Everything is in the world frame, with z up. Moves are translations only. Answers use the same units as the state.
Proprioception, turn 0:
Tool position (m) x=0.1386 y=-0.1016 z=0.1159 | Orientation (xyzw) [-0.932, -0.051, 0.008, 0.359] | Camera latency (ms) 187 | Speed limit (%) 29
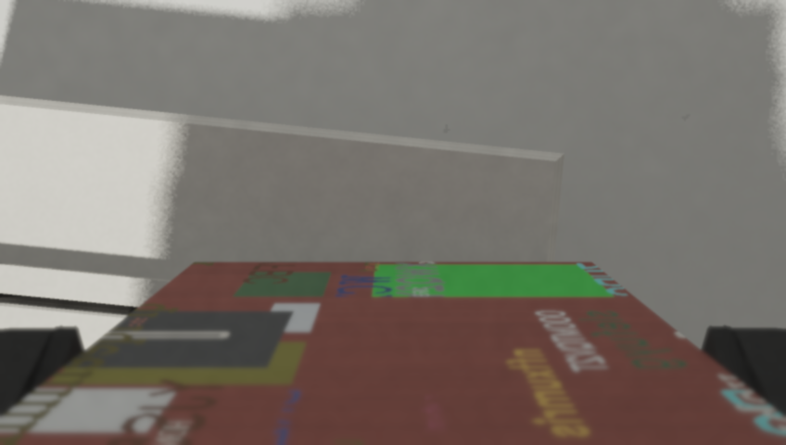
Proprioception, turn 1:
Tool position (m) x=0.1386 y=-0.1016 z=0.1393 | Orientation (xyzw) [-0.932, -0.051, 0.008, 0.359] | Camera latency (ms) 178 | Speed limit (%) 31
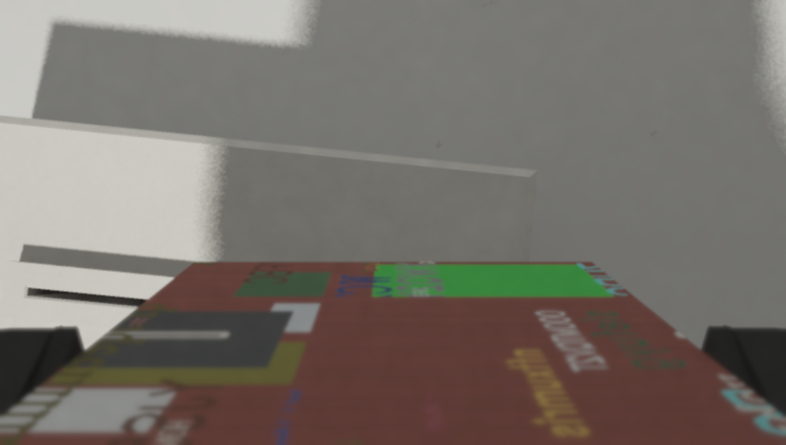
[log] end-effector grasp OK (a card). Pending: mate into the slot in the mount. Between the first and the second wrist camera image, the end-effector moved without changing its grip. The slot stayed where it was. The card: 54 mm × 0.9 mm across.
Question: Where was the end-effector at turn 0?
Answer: x=0.1386 y=-0.1016 z=0.1159

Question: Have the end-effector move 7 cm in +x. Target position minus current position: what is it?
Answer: x=0.0700 y=0.0000 z=0.0000
